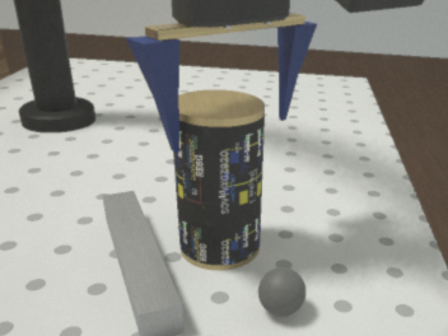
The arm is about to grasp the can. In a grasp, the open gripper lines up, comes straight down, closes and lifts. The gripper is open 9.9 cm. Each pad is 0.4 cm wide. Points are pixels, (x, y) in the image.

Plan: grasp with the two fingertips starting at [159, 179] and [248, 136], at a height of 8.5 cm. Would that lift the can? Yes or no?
Yes
